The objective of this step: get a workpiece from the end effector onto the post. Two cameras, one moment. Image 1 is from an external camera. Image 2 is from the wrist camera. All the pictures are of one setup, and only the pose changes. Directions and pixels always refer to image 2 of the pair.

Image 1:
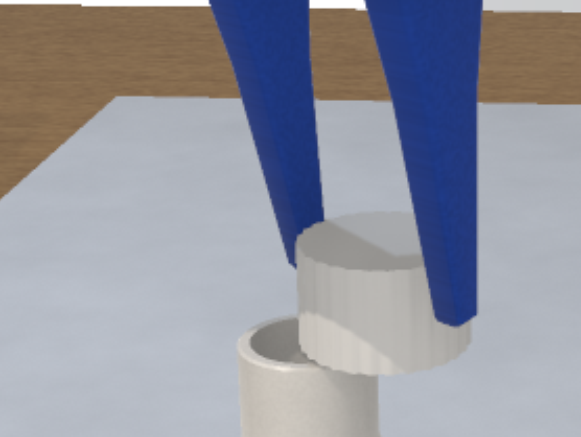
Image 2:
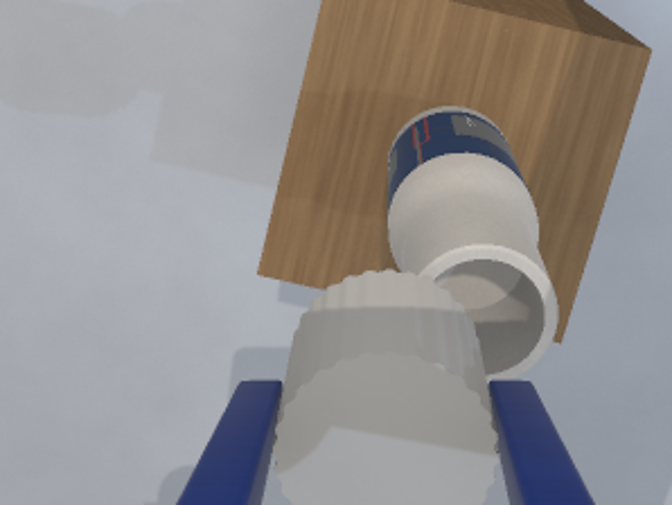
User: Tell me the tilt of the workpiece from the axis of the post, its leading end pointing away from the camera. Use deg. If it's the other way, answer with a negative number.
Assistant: 0.0

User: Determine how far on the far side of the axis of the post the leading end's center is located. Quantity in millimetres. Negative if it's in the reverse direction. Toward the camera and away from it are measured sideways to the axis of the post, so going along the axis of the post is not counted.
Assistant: +3.0

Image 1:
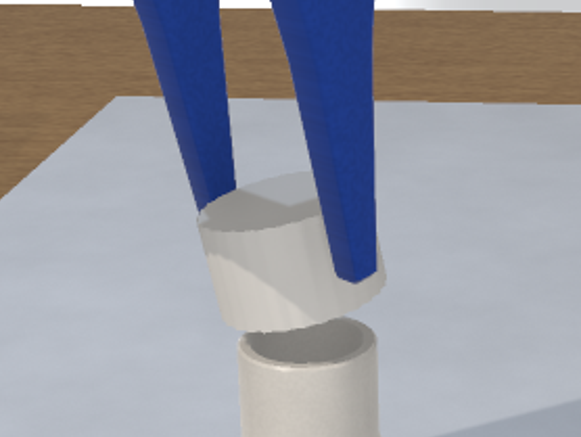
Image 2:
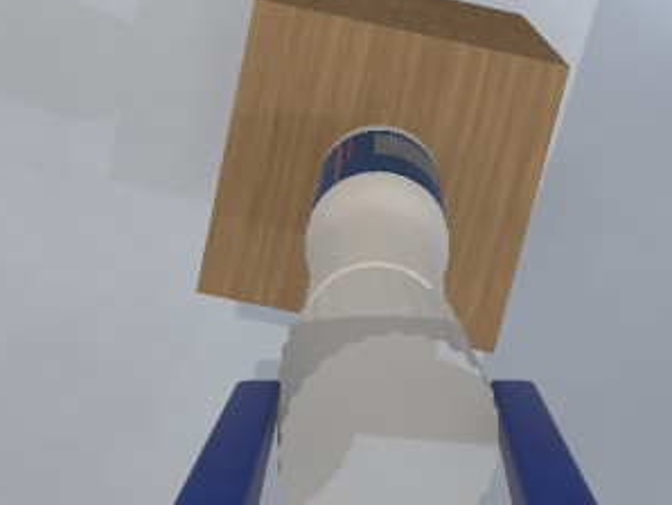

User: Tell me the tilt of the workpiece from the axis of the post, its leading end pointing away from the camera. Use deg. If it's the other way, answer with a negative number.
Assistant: +7.9

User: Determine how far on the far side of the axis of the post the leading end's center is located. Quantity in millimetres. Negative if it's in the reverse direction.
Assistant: -0.3

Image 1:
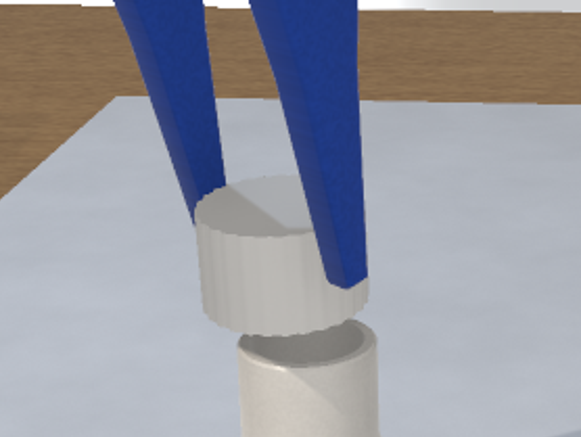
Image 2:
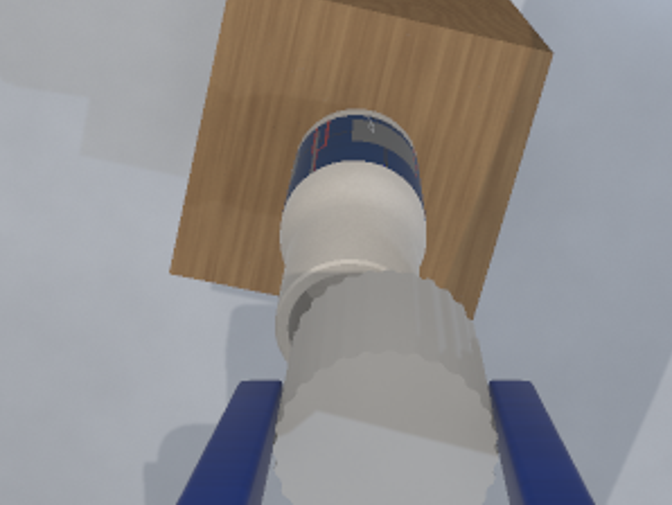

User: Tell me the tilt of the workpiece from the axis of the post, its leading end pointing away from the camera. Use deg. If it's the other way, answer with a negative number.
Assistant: +3.0

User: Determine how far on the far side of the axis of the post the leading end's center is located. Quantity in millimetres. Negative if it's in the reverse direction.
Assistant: +0.4

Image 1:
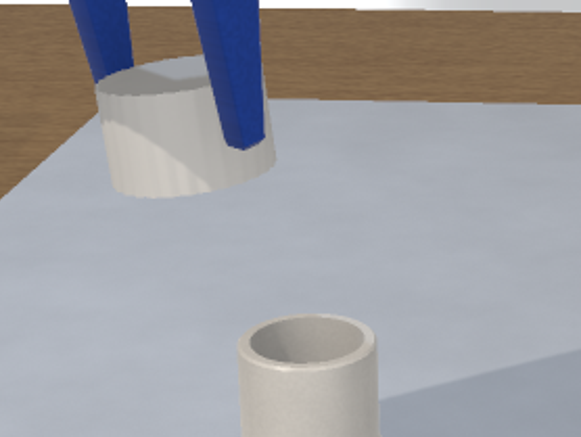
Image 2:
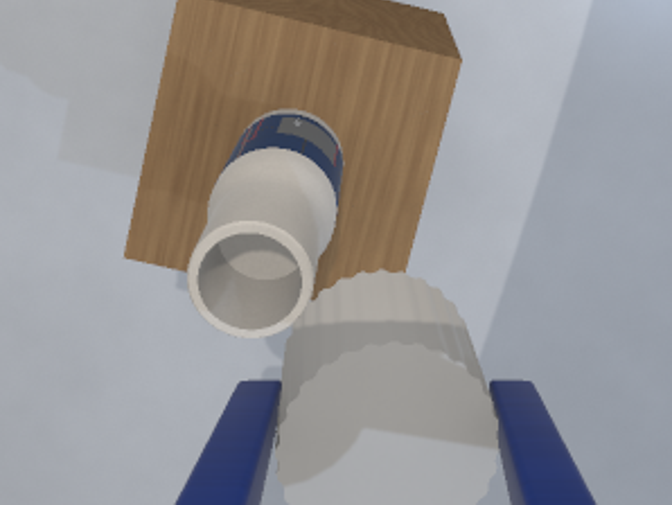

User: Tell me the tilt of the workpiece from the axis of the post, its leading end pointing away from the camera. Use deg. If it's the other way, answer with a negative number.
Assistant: +4.5

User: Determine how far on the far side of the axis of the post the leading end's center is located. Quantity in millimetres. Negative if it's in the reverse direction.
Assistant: -8.2

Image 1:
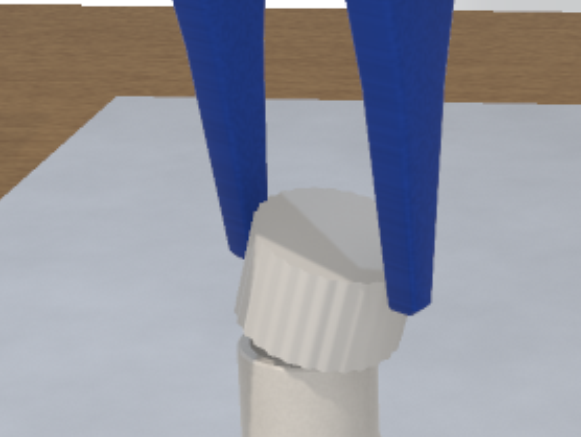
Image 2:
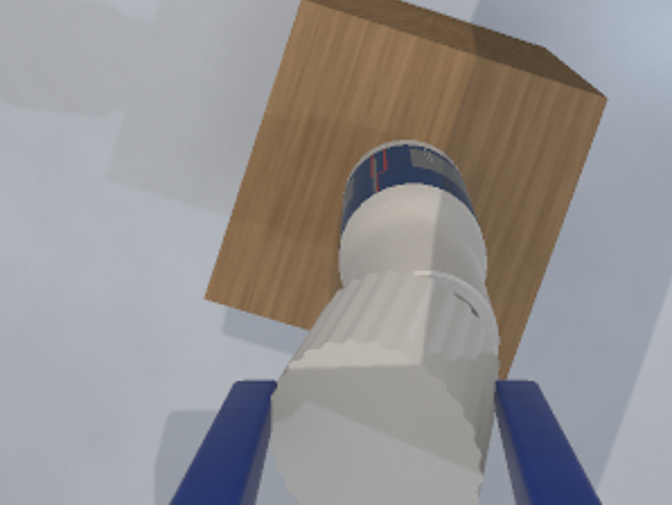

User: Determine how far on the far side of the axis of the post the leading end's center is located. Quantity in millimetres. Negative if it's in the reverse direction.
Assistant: -0.8

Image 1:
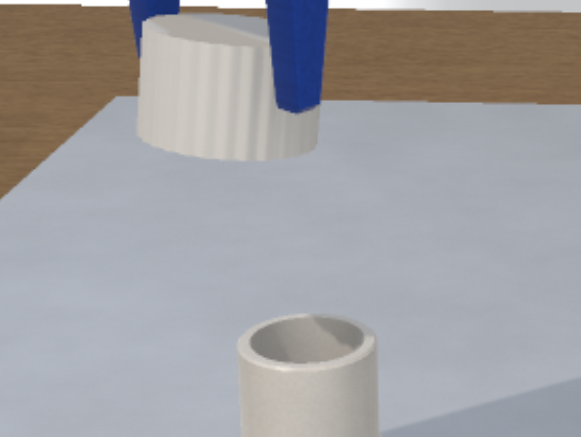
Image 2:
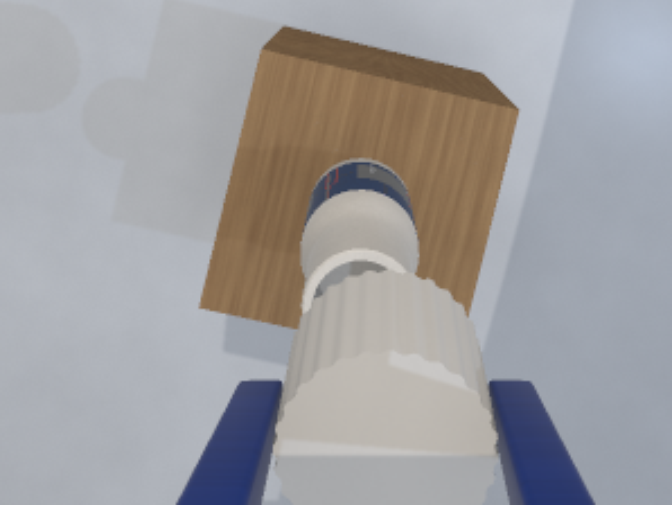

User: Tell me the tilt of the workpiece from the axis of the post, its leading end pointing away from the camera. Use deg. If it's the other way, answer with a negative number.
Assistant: -6.5

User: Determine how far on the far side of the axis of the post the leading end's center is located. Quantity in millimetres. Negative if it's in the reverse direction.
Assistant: -13.0
